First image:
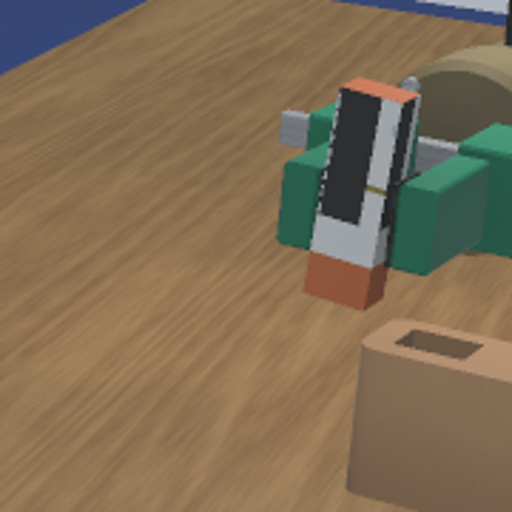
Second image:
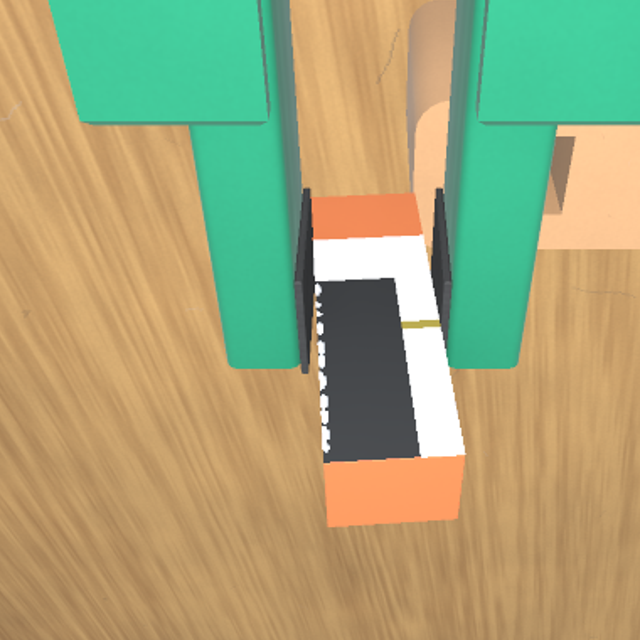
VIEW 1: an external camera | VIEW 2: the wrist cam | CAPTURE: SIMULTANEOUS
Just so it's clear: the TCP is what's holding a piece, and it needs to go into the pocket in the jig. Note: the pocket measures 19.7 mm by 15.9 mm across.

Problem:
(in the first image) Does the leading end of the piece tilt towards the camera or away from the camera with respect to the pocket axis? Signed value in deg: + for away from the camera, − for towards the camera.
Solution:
2
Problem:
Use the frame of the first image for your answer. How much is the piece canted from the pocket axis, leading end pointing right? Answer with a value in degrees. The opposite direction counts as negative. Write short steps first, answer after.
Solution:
Leading end at [342, 295]
50 mm back along its center line: [376, 115]
If it were straight, that would be at [362, 112]
The difference has a component of 13.7 px right
At about 3.87 px/mm, that's 13.7 / 3.87 = 3.5 mm
Its tail end leans asin(3.5 / 50) = 4° that way, so its leading end points left
Final answer: -4
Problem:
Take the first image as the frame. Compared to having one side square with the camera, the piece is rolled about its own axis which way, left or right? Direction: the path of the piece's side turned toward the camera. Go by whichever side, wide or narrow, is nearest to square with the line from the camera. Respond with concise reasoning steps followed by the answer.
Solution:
Across its leading end, its midline runs from [312, 286] to [373, 305]
Square to the camera, that would run from [310, 289] to [375, 302]
So it's rolled about 19° left
Final answer: left
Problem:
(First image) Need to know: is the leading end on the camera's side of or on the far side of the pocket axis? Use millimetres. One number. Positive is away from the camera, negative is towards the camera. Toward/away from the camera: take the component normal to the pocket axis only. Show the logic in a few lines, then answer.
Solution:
The first image: leading end at [342, 295], pocket at [438, 344]
The second image: leading end at [363, 228], pocket at [512, 176]
Let g be the gap along the axis, d the offset away from the first image's camera, and s the offset to the right in the first image
s ≈ -26.4 mm
In the first image it looks 9.4 mm out along the axis: 0.95 g + 0.31 d + 0.01 s = 9.4
In the second image it looks 2.6 mm out along the axis: 0.56 g - 0.83 d - 0.05 s = 2.6
Solving: g = 8.7 mm, d = 4.4 mm
Final answer: 4.4
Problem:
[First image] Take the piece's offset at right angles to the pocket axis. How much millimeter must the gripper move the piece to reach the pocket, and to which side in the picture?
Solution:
26.4 mm to the right
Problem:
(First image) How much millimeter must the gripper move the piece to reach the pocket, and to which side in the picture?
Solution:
26.4 mm to the right
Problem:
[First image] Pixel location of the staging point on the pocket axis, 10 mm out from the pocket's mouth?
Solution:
[443, 308]
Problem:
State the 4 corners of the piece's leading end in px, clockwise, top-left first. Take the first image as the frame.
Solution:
[302, 292], [322, 280], [382, 299], [363, 311]
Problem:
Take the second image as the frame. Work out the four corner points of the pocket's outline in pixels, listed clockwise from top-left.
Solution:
[459, 136], [575, 136], [561, 214], [453, 214]
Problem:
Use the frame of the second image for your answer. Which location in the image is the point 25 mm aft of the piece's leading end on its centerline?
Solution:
[374, 325]
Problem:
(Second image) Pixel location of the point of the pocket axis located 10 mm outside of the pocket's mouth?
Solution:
[518, 209]
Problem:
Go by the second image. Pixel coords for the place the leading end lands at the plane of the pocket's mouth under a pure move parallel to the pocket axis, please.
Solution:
[363, 199]
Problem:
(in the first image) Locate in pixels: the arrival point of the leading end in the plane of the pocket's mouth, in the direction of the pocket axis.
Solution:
[339, 327]
